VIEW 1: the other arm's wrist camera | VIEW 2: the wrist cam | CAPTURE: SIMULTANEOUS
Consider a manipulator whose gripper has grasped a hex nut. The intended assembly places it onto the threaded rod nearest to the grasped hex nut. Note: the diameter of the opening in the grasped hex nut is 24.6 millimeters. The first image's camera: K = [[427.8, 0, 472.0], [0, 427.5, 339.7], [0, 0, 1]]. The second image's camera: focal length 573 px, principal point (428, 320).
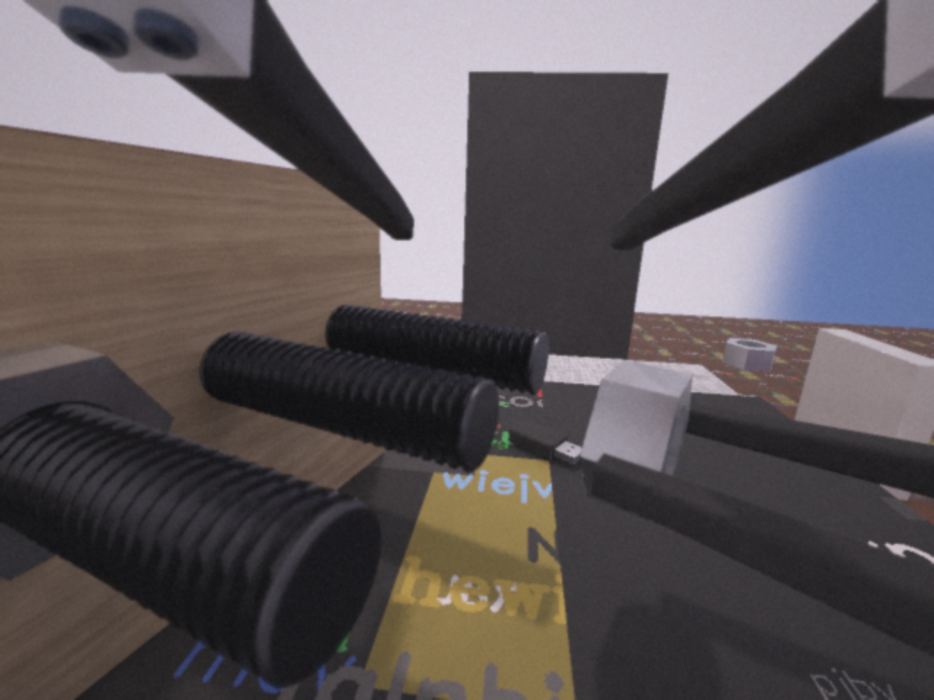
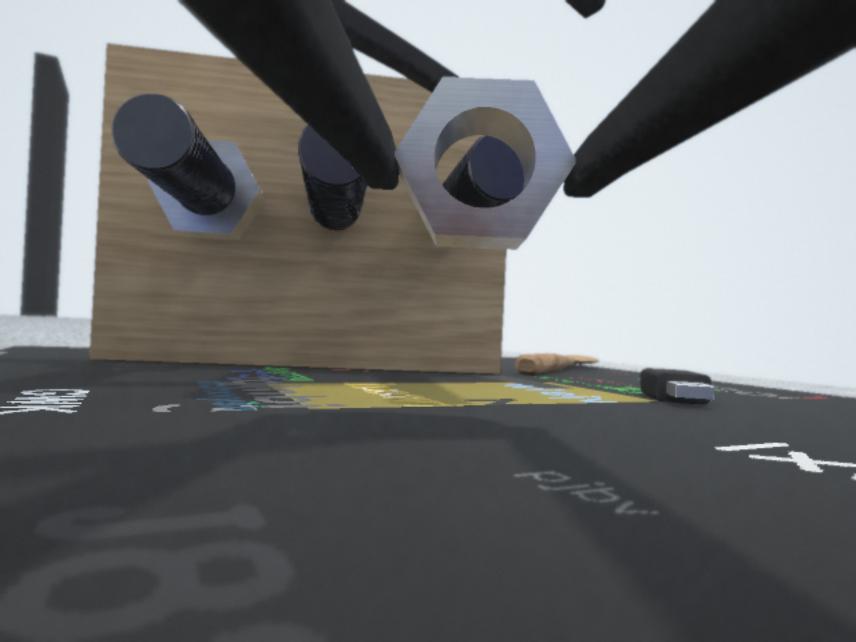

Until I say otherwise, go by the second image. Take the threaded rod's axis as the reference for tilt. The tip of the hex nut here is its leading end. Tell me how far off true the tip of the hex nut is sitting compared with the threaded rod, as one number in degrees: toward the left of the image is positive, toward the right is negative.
-11°

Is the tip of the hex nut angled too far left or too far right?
Too far right

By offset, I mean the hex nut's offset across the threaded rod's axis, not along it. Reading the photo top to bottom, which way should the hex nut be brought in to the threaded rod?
Toward the top

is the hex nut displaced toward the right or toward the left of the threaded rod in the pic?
toward the left
